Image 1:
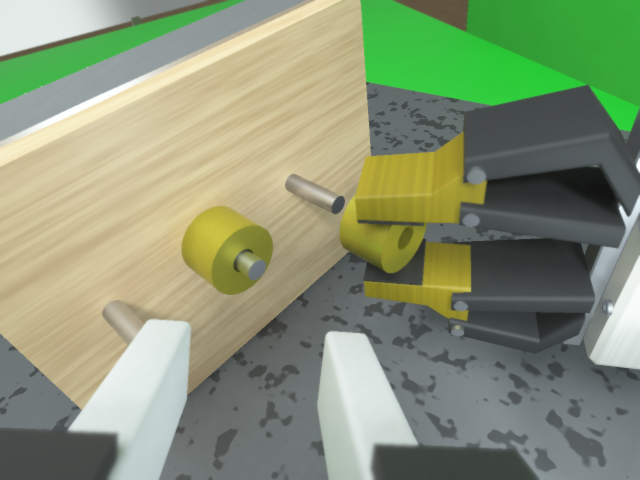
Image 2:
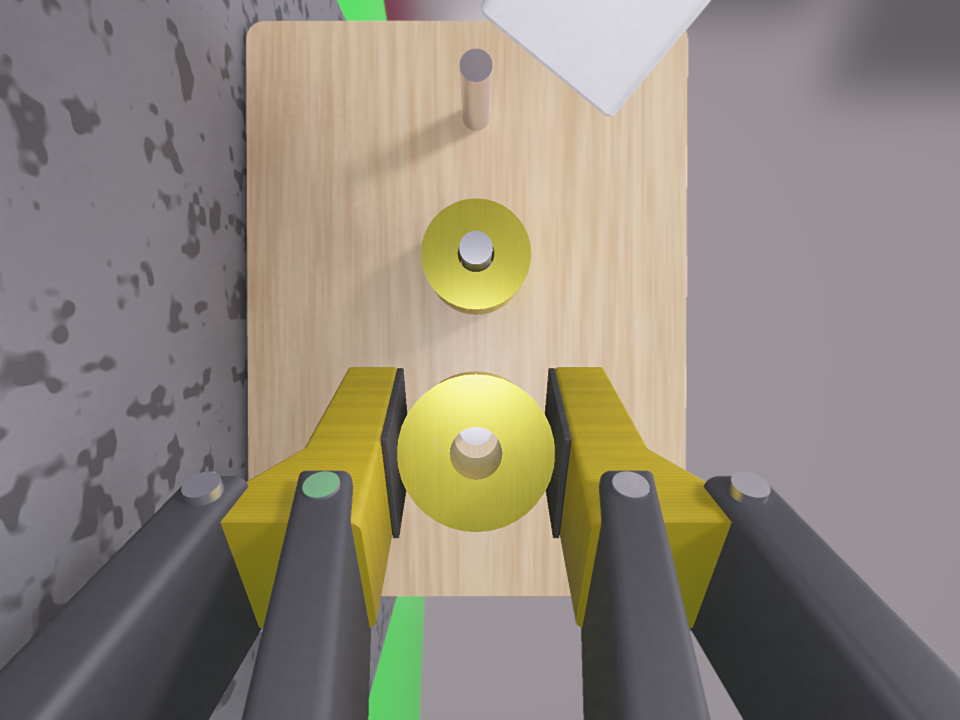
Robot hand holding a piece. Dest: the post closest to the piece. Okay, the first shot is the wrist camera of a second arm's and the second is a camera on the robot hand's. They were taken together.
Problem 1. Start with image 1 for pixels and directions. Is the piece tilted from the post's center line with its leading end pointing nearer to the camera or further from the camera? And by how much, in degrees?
0°
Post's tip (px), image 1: (338, 205)
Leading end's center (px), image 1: (363, 217)
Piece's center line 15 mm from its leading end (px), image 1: (397, 233)
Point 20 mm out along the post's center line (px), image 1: (380, 225)
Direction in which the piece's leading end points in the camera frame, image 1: [-0.71, -0.39, 0.58]
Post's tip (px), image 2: (475, 428)
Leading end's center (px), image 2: (476, 436)
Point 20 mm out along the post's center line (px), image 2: (475, 443)
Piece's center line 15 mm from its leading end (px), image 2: (476, 449)
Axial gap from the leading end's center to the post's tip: 12.3 mm
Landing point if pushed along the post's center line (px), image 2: (476, 427)
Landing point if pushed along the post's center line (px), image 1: (338, 205)
